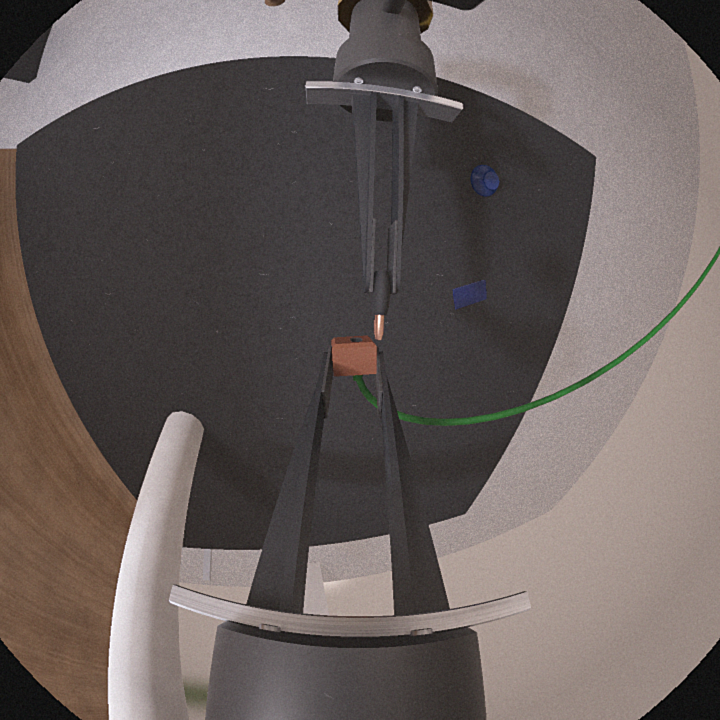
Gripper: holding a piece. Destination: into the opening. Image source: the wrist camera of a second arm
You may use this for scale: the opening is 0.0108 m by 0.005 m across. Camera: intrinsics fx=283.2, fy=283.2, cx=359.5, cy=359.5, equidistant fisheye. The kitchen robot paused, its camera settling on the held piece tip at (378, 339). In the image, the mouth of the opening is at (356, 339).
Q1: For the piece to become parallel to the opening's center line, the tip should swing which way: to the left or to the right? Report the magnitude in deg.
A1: Right, 4°
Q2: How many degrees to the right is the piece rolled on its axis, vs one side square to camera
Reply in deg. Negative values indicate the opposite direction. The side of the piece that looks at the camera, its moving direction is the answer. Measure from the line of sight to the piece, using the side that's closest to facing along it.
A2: 9
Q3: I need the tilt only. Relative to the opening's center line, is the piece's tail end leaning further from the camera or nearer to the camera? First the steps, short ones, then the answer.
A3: If it were straight, the piece would be seen about 78° from end-on
It's seen about 84° from end-on
Its tail end leans 84 - 78 = 6° further from the camera, so its tip points nearer to the camera
Answer: Further
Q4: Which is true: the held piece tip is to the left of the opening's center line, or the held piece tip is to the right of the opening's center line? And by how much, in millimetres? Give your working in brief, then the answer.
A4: Tip at (378, 339), opening at (356, 339)
Gap along the axis ≈ 0.5 mm
Pushed straight in, it lands at (378, 339)
Its miss has a component of 22.2 px to the right
Scale that way ≈ 1.96 px/mm
Offset = 22.2 / 1.96 = 11.3 mm
Answer: Right, 11.3 mm
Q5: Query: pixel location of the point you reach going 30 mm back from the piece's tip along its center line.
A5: (380, 279)
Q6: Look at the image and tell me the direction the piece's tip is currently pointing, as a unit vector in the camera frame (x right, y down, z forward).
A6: [-0.04, 0.98, 0.18]
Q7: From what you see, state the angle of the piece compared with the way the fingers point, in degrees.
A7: 0°
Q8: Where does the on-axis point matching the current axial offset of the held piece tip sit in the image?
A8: (356, 338)
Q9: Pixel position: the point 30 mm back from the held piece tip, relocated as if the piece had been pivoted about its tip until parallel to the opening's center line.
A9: (376, 279)
